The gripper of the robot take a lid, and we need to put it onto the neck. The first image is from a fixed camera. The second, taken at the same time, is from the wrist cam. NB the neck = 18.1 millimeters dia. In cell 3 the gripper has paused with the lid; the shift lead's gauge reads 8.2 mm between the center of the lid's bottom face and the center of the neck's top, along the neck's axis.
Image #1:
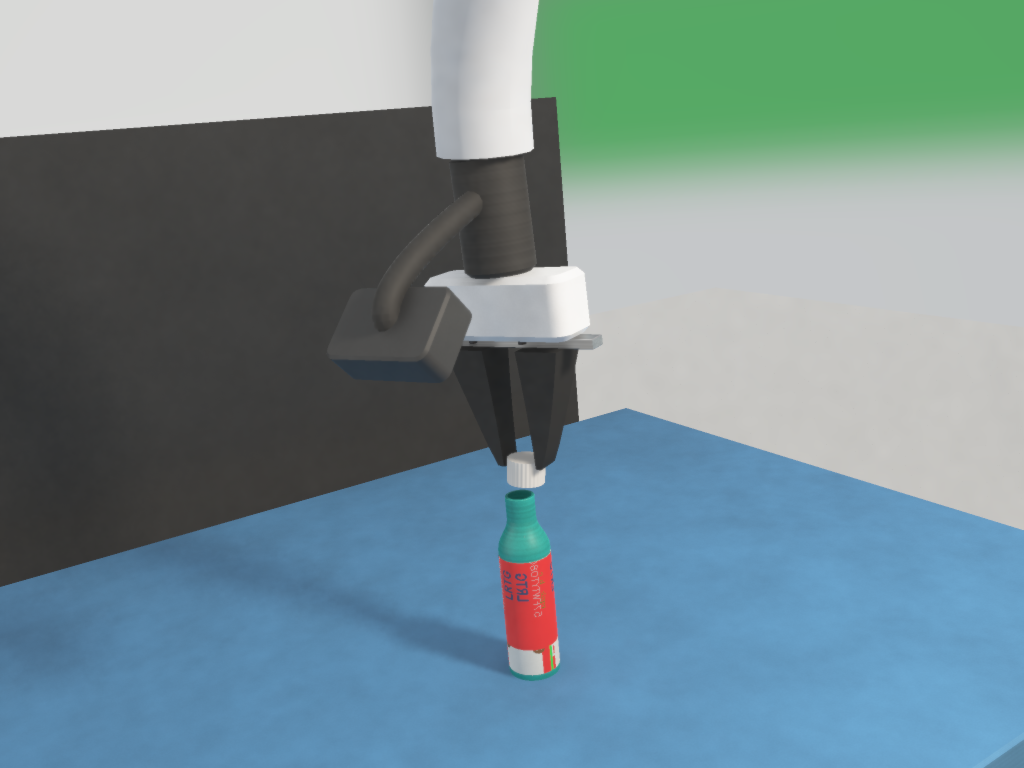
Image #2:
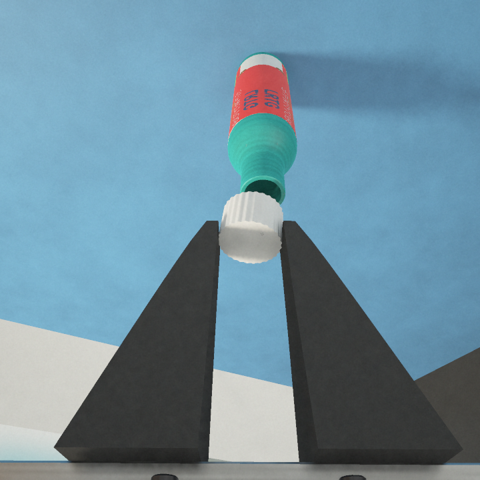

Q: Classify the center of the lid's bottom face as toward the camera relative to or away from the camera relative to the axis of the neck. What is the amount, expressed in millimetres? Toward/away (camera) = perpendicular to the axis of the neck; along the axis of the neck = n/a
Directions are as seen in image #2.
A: Away, 3.0 mm
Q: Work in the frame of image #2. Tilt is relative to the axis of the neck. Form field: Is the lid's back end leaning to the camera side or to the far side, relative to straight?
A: The back end leans 3° to the far side.
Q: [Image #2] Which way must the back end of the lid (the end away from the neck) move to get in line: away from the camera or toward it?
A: Toward it
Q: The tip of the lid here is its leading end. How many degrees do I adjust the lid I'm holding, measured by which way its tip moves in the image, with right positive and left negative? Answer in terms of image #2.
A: -4°
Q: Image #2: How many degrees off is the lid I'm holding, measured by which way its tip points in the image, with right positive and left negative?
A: 4°
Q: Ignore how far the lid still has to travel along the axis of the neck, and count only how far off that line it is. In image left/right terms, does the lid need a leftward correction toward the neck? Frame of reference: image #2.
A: No
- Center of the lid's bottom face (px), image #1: (526,481)
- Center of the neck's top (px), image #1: (519,494)
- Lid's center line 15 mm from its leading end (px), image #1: (526,457)
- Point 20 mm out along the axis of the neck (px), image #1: (516,464)
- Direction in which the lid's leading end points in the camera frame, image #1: [-0.01, 0.97, 0.25]
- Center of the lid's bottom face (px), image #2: (253,214)
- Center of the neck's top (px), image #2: (262,195)
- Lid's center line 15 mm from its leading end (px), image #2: (249,243)
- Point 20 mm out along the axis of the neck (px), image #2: (263,229)
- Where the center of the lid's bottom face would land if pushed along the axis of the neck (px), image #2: (253,200)
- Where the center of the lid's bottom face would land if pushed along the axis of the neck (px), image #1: (527,493)
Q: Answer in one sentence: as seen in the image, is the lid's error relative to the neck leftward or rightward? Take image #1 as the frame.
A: Its error is rightward.
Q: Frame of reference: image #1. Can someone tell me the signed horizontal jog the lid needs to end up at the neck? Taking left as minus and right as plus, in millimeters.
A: -4.7 mm
